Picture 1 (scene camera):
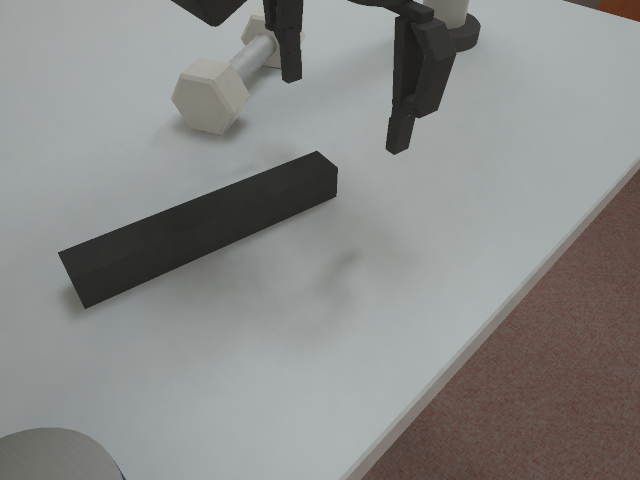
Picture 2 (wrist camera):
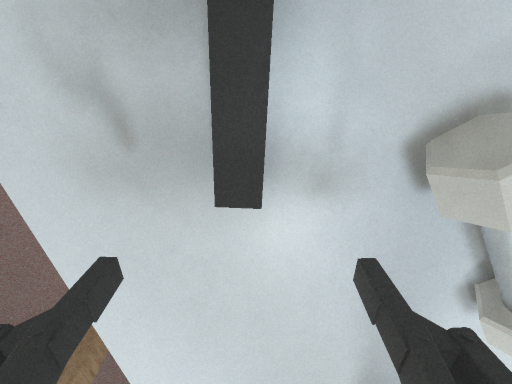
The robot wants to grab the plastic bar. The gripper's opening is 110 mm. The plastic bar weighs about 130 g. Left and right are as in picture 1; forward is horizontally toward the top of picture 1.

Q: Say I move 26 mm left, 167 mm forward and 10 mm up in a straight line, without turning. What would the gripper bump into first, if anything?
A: Nothing
